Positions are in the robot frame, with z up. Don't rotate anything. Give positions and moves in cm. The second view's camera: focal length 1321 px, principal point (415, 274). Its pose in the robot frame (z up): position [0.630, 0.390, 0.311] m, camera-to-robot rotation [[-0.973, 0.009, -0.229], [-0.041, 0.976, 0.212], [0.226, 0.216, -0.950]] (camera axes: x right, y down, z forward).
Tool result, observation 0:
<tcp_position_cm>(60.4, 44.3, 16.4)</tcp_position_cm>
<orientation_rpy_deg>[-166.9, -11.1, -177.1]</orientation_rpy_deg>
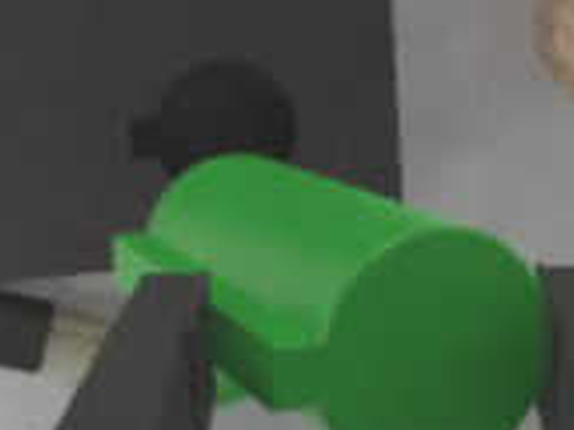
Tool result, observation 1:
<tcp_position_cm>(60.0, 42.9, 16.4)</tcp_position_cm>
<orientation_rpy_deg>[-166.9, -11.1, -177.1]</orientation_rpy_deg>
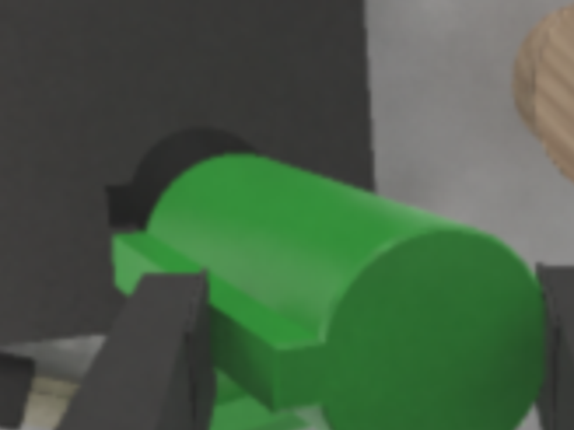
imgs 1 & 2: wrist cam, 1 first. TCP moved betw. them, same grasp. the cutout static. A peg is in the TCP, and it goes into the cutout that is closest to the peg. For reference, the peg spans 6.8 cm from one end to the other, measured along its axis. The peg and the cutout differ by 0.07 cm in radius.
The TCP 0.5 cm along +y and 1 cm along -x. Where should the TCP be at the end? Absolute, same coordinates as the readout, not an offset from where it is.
(59.0, 43.4, 16.4)
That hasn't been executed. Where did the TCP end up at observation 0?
(60.4, 44.3, 16.4)
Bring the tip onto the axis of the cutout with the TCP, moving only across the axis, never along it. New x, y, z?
(59.9, 43.4, 16.4)
